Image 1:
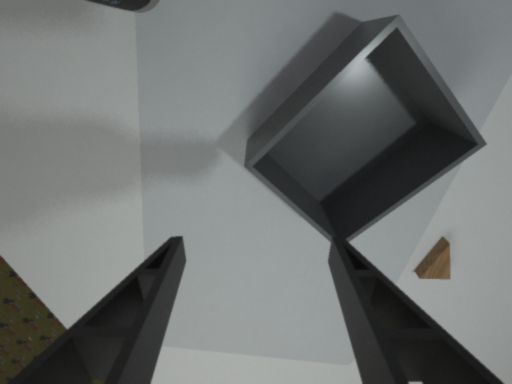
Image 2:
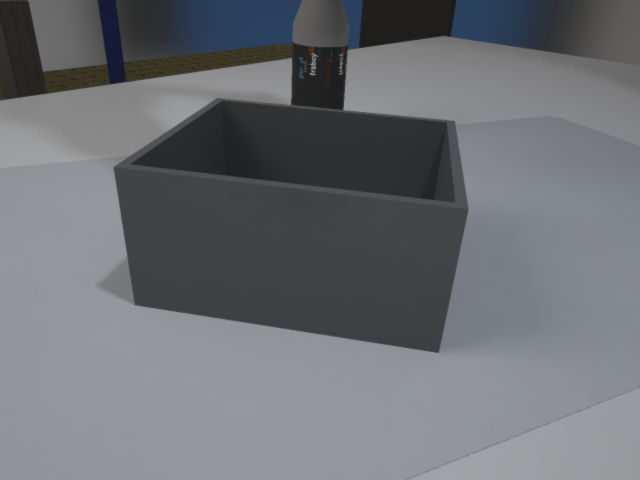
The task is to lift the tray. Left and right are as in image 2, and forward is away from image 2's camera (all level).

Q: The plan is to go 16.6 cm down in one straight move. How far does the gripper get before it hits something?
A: About 14.1 cm
